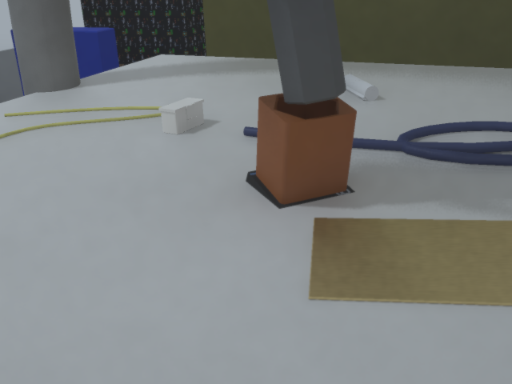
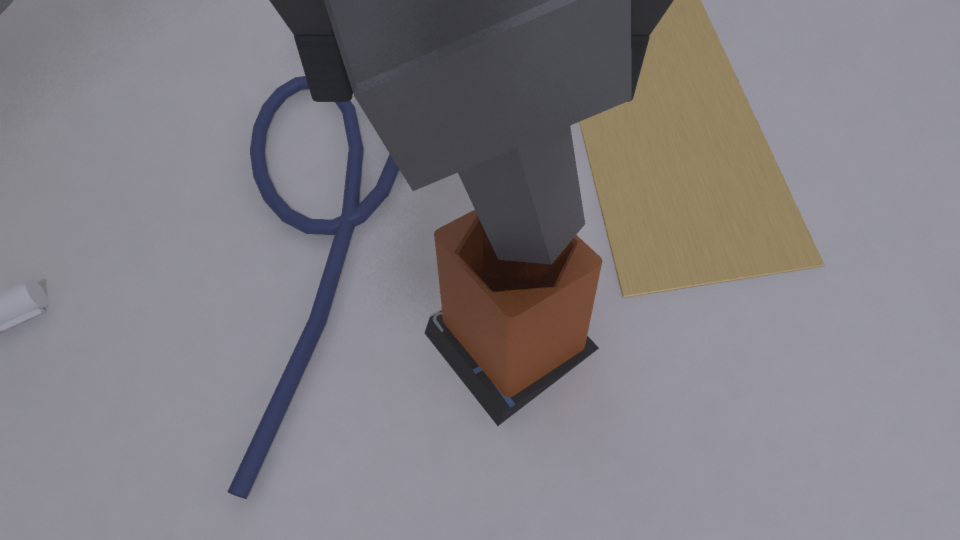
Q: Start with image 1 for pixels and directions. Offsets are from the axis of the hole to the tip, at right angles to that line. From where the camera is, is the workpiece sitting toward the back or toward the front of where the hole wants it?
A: front
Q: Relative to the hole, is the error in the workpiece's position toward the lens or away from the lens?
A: Toward the lens
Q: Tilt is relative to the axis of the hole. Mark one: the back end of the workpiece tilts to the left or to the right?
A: left
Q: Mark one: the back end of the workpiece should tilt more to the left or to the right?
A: right
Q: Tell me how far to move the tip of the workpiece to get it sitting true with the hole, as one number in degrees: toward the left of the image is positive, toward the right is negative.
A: 14.0°
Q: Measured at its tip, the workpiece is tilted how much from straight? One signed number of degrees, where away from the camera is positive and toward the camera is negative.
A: -13.2°
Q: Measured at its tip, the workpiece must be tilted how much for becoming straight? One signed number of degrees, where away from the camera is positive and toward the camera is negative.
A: +13.2°
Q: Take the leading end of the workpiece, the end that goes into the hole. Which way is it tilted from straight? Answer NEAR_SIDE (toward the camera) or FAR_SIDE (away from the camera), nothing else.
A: NEAR_SIDE
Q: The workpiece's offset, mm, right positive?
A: 4.2 mm
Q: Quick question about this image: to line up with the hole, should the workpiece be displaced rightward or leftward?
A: It should be displaced leftward.
